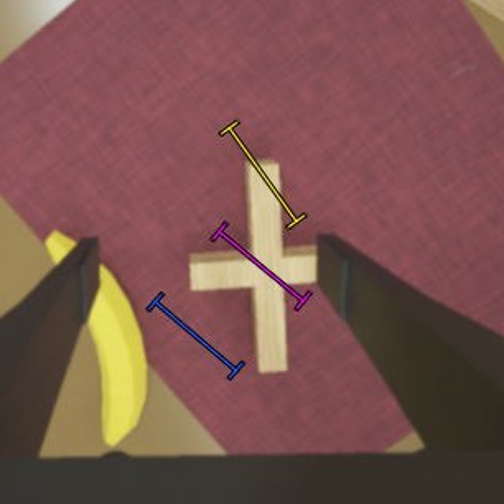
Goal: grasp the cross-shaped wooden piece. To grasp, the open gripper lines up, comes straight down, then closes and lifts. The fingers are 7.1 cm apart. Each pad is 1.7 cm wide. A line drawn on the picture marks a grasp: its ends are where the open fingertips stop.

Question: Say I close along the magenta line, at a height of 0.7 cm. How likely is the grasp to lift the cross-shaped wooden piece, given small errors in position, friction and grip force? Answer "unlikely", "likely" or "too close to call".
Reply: likely
